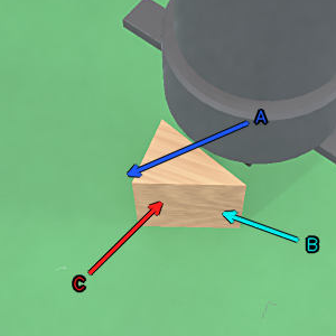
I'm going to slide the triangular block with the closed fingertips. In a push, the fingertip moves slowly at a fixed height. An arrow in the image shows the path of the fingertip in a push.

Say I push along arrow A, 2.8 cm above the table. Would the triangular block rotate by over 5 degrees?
Yes
